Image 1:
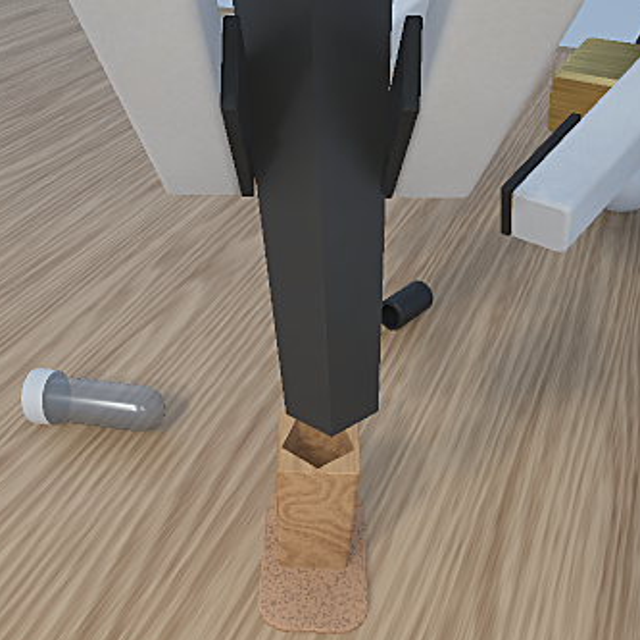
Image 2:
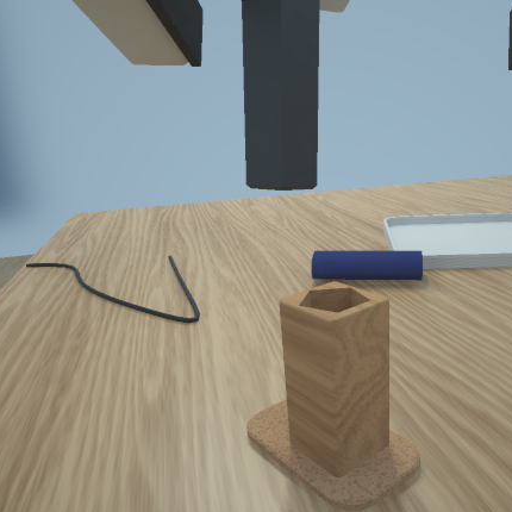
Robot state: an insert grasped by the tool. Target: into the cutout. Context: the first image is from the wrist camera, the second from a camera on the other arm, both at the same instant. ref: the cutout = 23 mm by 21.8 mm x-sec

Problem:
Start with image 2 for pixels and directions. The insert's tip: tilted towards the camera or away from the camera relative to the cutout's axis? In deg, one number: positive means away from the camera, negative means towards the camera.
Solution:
-3.1
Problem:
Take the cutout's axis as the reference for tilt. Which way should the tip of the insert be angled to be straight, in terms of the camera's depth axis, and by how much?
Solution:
Away from the camera, 3.1°
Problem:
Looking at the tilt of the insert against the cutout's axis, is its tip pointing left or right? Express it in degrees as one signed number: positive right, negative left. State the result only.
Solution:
-3.6
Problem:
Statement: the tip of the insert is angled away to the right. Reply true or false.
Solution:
false
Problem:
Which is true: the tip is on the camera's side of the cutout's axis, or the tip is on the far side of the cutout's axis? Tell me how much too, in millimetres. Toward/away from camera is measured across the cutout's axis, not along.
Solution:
Far side, 14.4 mm
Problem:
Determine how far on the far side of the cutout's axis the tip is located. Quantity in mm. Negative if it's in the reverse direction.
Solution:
14.4
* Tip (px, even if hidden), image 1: (331, 405)
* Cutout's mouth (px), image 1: (318, 439)
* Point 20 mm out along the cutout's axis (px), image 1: (320, 392)
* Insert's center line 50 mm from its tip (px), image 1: (322, 211)
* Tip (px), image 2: (281, 188)
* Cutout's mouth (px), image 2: (333, 298)
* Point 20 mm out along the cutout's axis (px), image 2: (331, 238)
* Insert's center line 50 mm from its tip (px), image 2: (280, 17)
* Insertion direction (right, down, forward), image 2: [0.04, 0.94, 0.33]
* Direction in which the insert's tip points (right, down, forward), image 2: [-0.02, 0.96, 0.27]
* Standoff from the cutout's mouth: 34.3 mm
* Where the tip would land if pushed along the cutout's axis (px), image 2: (288, 286)
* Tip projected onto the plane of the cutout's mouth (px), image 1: (326, 490)
